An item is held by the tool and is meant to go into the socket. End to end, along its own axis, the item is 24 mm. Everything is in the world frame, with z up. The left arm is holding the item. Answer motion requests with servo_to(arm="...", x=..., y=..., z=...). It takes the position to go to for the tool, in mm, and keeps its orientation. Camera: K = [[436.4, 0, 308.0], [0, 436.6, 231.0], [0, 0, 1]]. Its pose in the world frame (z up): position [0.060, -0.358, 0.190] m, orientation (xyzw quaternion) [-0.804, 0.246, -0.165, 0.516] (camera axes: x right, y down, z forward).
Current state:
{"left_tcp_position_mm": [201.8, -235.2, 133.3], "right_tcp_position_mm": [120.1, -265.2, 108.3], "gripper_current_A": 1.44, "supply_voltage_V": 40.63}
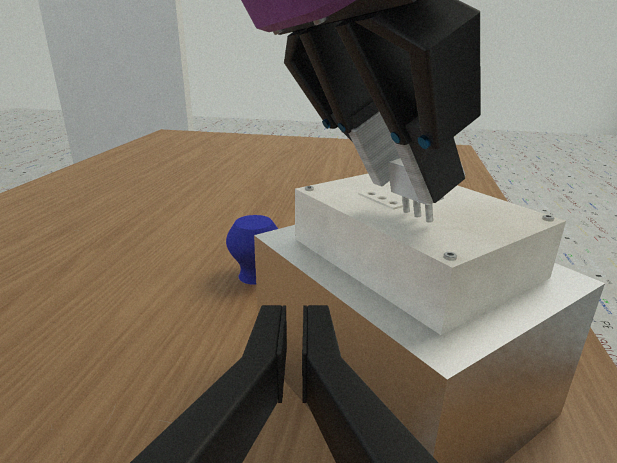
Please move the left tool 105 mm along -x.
servo_to(arm="left", x=96.8, y=-235.2, z=133.3)
